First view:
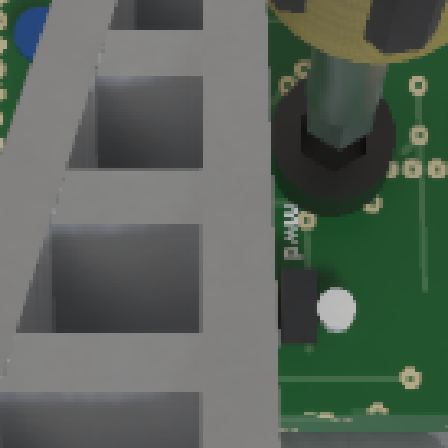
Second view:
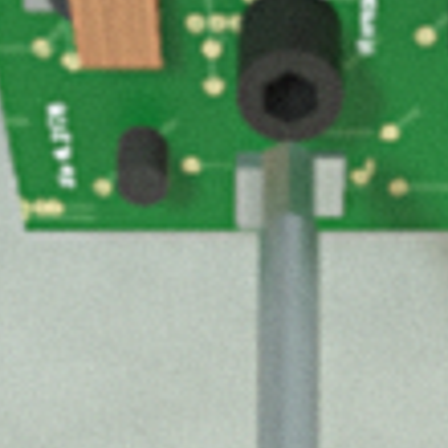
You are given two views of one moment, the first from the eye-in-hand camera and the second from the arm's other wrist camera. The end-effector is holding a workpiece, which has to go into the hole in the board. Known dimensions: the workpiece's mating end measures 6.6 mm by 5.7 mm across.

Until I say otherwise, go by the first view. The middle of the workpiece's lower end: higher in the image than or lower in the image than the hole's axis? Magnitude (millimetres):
0 mm
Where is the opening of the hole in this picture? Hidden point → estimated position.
(333, 134)
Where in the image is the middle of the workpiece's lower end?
(338, 114)
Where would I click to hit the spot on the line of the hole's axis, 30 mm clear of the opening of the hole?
(348, 58)
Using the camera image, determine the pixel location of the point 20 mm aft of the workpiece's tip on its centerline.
(349, 61)
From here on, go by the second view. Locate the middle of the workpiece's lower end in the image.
(289, 162)
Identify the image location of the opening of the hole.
(289, 98)
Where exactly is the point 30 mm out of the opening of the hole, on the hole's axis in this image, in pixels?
(289, 327)
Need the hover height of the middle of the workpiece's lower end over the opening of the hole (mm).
9
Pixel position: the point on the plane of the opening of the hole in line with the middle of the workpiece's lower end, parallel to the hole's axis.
(289, 98)
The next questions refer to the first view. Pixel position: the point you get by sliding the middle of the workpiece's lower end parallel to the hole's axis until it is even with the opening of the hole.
(334, 134)
